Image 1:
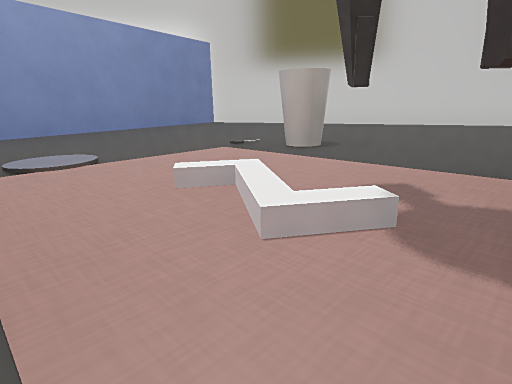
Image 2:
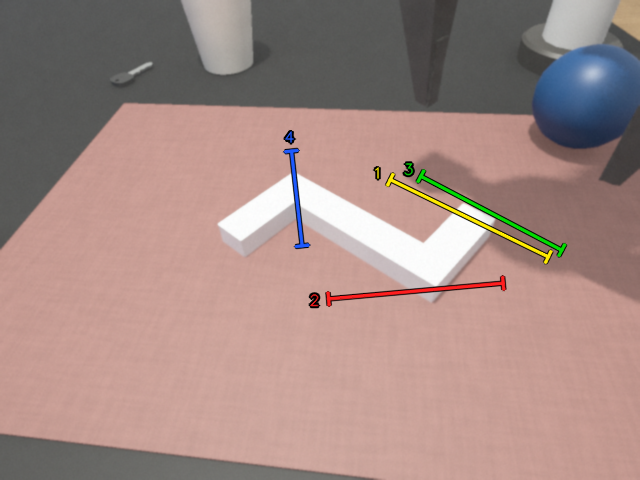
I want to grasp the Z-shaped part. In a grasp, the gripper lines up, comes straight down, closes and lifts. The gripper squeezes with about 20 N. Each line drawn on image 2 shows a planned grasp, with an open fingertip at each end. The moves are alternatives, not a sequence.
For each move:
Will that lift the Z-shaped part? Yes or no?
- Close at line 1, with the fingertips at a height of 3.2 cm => No
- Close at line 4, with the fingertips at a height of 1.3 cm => Yes
